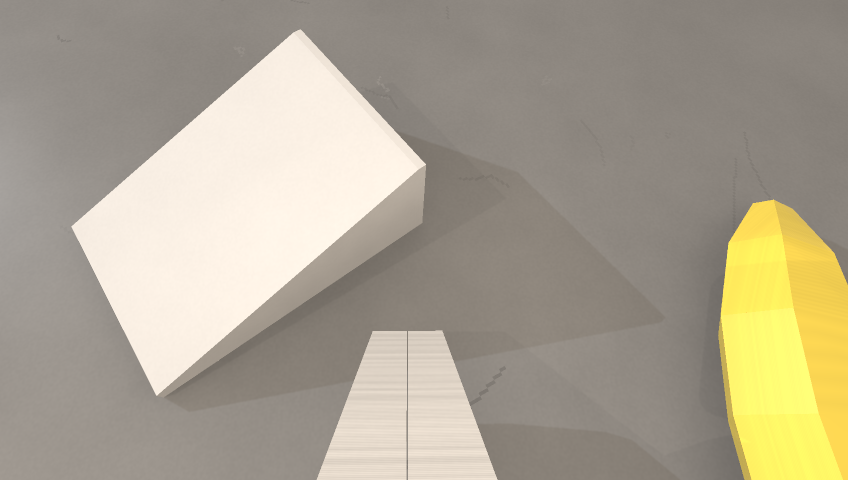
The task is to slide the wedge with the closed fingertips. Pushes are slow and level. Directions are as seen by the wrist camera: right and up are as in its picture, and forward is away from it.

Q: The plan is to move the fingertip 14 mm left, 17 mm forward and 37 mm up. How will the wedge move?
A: It slides, and turns counterclockwise by about 20° (seen from above).

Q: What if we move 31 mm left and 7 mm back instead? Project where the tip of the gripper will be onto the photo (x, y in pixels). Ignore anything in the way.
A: (238, 367)

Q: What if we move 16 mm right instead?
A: (488, 357)
